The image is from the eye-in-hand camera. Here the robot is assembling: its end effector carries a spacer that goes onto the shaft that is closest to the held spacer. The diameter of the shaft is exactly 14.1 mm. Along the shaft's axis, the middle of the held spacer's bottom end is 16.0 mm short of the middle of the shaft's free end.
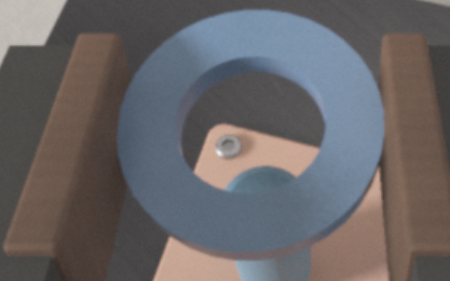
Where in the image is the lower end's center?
[253, 135]
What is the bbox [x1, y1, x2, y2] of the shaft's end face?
[228, 171, 299, 239]
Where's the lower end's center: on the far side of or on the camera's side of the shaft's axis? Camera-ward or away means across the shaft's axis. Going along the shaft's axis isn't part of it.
Far side
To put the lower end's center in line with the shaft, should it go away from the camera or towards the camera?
Towards
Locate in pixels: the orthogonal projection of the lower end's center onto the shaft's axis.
[257, 165]
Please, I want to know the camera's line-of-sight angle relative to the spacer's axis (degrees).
25°
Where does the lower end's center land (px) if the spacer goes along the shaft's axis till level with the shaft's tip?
[260, 178]
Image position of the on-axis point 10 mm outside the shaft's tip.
[260, 181]
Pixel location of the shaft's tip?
[264, 204]
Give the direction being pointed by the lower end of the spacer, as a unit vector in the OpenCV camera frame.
[0.03, 0.43, 0.90]
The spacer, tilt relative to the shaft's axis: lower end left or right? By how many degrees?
Right, 1°
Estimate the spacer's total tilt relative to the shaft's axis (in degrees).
2°
